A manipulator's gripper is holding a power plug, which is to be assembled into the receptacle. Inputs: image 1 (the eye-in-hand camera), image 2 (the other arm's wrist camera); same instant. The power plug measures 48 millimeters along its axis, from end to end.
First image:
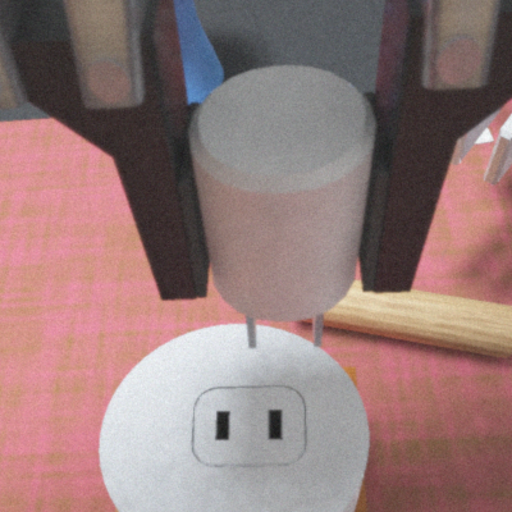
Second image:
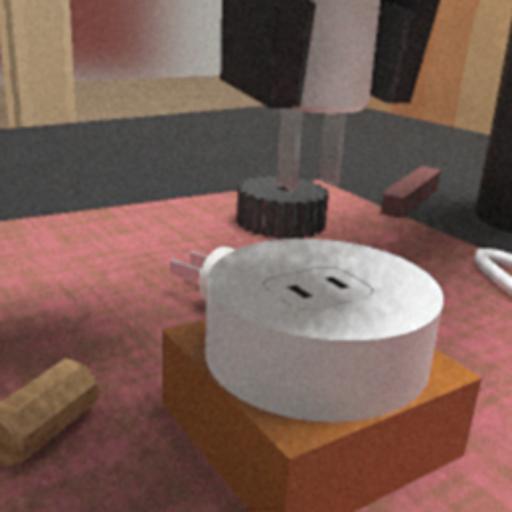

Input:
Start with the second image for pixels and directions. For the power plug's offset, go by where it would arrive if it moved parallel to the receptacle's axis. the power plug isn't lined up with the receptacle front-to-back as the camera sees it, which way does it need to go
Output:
back, away from the camera
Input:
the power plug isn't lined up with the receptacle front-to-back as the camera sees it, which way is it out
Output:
forward, toward the camera
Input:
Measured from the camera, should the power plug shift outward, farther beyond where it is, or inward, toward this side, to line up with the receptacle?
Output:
Outward
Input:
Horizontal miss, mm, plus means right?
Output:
-5.1 mm
